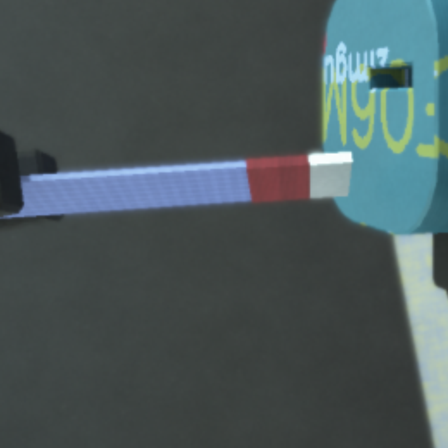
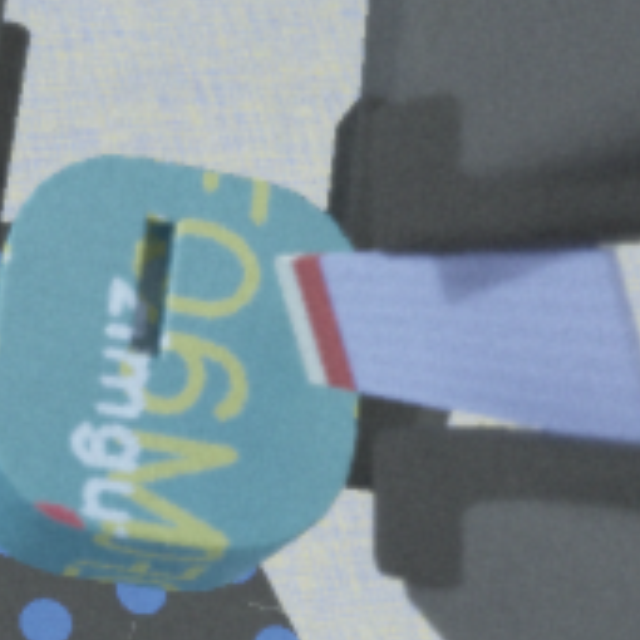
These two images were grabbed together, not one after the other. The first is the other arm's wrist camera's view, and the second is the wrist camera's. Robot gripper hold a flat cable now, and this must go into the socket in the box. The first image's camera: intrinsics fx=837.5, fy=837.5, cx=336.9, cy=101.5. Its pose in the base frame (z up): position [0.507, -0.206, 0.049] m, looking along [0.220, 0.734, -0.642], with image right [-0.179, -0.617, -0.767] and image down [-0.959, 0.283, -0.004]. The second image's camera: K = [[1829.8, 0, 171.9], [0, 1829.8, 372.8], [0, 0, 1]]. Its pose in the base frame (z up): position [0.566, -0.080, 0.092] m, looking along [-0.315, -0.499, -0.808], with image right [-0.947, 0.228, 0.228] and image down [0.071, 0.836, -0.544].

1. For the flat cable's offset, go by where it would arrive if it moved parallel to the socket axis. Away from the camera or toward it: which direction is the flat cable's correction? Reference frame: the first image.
Toward the camera.

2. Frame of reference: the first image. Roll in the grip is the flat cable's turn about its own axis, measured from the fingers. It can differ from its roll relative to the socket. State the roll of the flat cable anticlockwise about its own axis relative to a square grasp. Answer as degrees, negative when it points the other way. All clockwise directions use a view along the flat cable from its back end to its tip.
17.4

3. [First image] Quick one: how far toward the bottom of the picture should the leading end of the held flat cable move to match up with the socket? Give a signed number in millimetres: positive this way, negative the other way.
-10

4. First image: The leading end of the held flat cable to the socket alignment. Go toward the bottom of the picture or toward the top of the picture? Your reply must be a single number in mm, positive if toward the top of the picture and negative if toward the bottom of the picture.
10

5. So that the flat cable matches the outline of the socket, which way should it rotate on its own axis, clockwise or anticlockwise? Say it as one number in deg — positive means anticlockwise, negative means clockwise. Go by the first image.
-28.3

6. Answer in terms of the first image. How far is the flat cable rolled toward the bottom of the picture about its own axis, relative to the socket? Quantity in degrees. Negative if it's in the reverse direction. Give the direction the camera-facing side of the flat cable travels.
-28.3

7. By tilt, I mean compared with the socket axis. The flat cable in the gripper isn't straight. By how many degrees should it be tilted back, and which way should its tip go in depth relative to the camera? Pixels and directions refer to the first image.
18.7°, tip away from the camera

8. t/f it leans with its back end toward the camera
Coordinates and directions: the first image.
false

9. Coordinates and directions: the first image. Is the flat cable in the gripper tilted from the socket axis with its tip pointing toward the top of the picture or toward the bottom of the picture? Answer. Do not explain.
up

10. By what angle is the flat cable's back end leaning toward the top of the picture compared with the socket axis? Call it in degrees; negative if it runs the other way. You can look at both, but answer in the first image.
-3.0
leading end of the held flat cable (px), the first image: (349, 174)
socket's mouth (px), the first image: (388, 77)
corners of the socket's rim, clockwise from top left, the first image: (367, 68), (411, 64), (411, 87), (367, 89)
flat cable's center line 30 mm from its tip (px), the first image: (42, 195)
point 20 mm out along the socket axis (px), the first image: (188, 75)
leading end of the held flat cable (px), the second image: (298, 319)
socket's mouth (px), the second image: (154, 285)
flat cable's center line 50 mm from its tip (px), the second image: (635, 350)
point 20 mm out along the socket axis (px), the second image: (220, 180)
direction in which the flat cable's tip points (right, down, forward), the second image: [-0.22, -0.06, 0.97]
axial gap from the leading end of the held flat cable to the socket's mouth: 3 mm
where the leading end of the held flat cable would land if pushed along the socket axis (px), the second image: (285, 333)
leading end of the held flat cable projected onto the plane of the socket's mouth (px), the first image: (380, 173)

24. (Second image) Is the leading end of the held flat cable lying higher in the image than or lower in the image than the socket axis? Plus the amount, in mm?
lower, 3 mm
